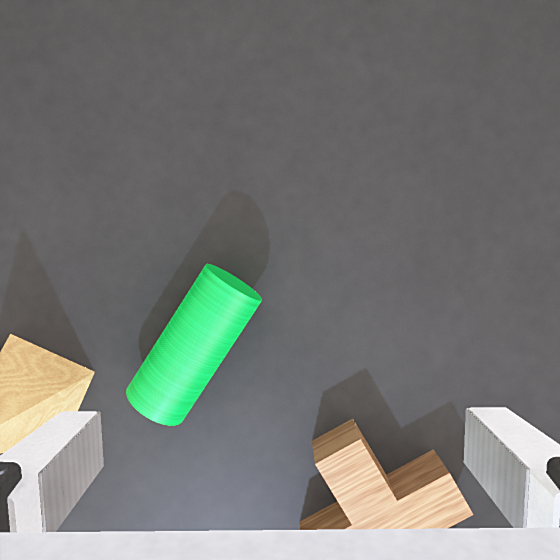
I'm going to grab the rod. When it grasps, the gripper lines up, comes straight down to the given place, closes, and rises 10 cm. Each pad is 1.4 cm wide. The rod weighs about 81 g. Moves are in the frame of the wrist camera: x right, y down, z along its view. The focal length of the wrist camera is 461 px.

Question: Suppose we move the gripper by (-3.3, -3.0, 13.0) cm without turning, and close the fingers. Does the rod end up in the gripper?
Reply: No
